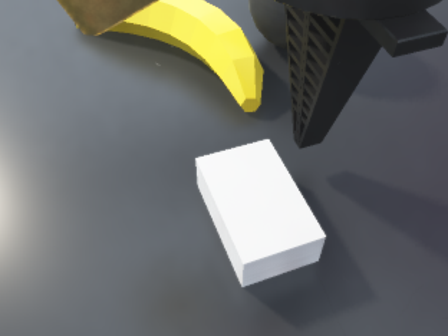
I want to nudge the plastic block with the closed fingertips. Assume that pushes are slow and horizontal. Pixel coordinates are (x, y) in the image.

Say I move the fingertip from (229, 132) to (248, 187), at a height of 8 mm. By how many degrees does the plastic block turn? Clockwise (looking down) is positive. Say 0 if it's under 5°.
0
